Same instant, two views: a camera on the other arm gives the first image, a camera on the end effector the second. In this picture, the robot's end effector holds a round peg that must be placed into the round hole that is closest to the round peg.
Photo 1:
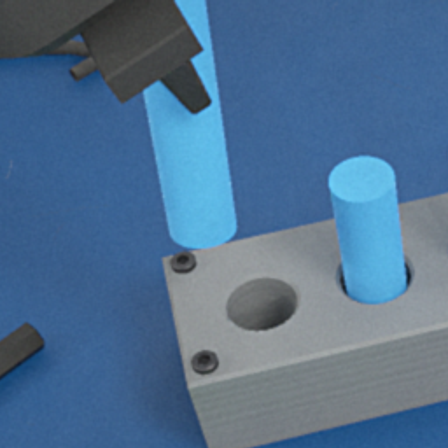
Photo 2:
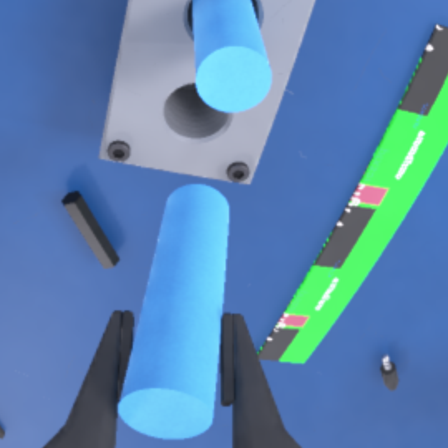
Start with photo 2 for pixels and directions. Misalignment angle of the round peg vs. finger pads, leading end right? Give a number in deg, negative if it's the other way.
6

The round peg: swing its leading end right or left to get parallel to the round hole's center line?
Left

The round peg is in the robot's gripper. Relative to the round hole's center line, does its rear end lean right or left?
Left

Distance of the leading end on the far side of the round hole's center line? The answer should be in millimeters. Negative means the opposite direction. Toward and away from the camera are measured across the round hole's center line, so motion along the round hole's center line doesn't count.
9.3

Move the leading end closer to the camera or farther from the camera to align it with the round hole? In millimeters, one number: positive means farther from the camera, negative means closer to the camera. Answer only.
-9.3

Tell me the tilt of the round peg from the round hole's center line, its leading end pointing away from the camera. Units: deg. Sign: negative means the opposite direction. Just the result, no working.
7
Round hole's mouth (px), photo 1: [261, 301]
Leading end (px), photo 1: [203, 228]
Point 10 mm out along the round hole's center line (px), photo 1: [254, 273]
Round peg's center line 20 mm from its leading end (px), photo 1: [191, 154]
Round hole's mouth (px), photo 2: [196, 113]
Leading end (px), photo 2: [197, 210]
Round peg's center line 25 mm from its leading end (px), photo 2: [187, 277]
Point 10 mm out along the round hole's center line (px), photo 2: [197, 134]
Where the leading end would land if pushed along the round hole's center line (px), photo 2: [195, 140]
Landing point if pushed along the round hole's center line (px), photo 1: [227, 314]
